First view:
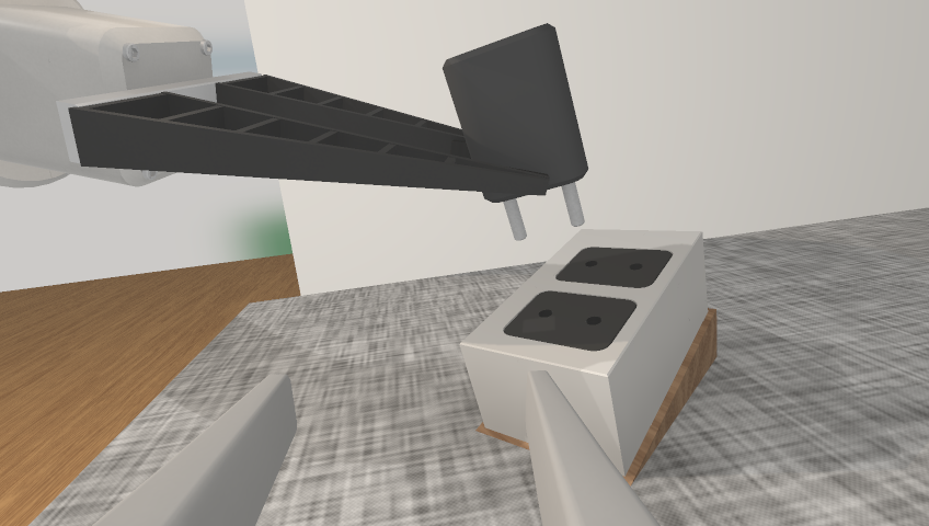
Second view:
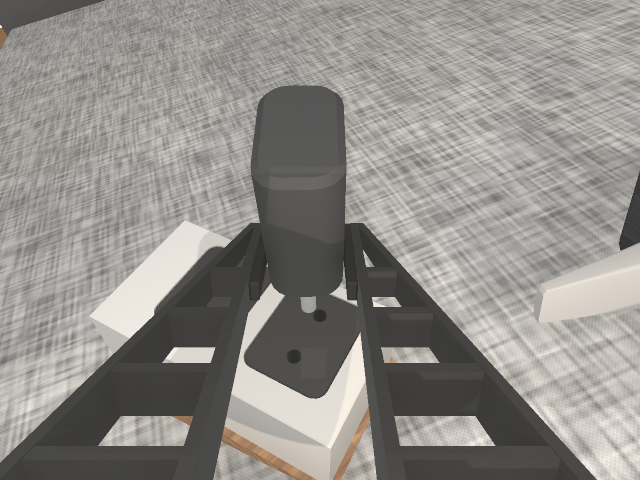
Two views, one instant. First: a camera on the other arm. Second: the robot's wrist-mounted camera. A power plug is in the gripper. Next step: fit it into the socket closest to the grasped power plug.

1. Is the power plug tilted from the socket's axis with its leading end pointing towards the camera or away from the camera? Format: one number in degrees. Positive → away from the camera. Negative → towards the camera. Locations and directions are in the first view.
-1
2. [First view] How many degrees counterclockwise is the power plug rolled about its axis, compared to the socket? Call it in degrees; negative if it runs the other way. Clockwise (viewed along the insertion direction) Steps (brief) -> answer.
Across its leading end, its midline runs from (515,240) to (584,222)
Matched to the socket, that would run from (520,233) to (581,230)
So it's rolled about 28° counterclockwise
Final answer: 28
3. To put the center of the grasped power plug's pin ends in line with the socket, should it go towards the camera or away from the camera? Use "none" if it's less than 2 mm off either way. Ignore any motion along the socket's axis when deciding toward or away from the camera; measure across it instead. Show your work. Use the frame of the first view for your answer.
The first view: leading end at (549,231), socket at (568,316)
The second view: leading end at (309,280), socket at (307,335)
Let g be the gap along the axis, d the offset away from the first view's camera, and s the offset to the right in the first view
s ≈ -0.8 mm
In the first view it looks 28.2 mm out along the axis: 0.85 g + 0.52 d = 28.2
In the second view it looks 1.2 mm across the axis (right is positive): -1.0 d - 0.02 s = 1.2
Solving: g = 33.9 mm, d = -1.2 mm
Final answer: none
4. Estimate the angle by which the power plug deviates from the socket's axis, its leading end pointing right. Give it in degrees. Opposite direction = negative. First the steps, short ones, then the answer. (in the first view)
Leading end at (549,231)
50 mm back along its center line: (505,75)
If it were straight, that would be at (517,72)
The difference has a component of 12.1 px left
At about 3.52 px/mm, that's 12.1 / 3.52 = 3.4 mm
Its tail end leans asin(3.4 / 50) = 4° that way, so its leading end points right
Final answer: 4
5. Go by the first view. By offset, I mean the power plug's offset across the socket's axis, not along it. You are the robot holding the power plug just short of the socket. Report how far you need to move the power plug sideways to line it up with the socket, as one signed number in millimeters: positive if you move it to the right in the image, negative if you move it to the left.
+0.8 mm
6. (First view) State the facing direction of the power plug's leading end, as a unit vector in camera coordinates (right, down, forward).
[0.31, 0.88, 0.35]
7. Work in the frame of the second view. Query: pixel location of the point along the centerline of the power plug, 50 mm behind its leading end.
(301,160)
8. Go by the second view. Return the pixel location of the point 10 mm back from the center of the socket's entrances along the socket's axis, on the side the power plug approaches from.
(306,320)
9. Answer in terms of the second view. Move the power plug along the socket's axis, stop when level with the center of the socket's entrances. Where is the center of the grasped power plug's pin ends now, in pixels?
(310,337)
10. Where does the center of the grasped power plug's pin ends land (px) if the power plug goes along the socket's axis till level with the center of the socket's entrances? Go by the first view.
(566,319)
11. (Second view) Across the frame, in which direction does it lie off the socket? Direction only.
right
